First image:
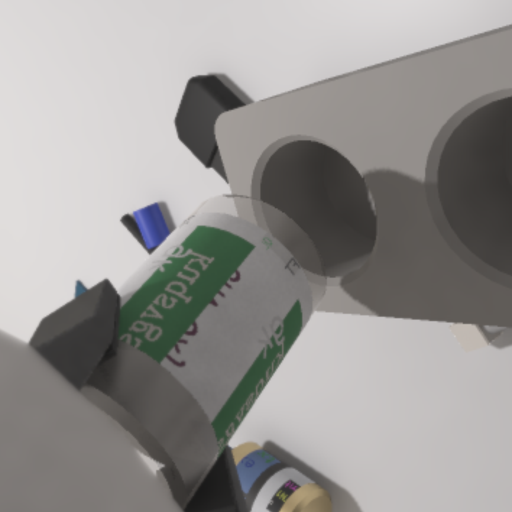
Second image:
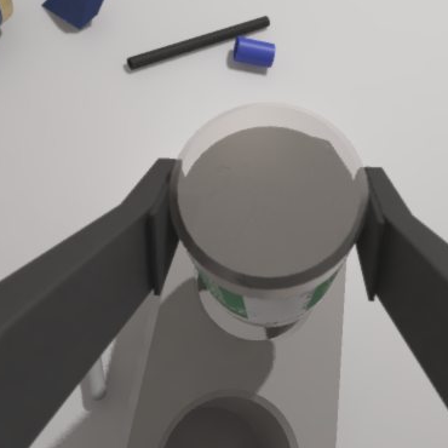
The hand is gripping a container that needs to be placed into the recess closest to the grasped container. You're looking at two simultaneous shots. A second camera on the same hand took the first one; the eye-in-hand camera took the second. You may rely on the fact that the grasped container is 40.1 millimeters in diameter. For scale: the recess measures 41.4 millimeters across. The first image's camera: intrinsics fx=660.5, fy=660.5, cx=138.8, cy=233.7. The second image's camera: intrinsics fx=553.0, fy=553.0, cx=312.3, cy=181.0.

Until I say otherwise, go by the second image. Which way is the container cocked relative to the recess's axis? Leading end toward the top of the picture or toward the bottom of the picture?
Up
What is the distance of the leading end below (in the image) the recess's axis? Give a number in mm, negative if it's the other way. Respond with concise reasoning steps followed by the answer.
Leading end at (269, 262), recess at (257, 279)
Gap along the axis ≈ 26.0 mm
Pushed straight in, it lands at (246, 286)
Its miss has a component of 7.7 px toward the bottom of the picture
Scale that way ≈ 2.74 px/mm
Offset = 7.7 / 2.74 = 2.8 mm
Answer: +2.8
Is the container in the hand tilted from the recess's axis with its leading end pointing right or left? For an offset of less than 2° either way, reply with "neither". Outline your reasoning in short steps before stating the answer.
Leading end at (269, 262)
50 mm back along its center line: (269, 213)
If it were straight, that would be at (331, 192)
The difference has a component of 58.5 px left
At about 4.09 px/mm, that's 58.5 / 4.09 = 14.3 mm
Its tail end leans asin(14.3 / 50) = 17° that way, so its leading end points right
Answer: Right
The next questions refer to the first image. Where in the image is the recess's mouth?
(309, 212)
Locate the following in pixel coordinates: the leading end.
(257, 255)
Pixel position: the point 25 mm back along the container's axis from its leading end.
(207, 316)
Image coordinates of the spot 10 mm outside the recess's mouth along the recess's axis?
(285, 223)
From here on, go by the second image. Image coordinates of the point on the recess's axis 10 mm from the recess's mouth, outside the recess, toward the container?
(265, 271)
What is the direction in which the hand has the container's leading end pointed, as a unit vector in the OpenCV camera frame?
[-0.08, 0.36, 0.93]
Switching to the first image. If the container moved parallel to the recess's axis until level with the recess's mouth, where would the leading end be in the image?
(320, 222)
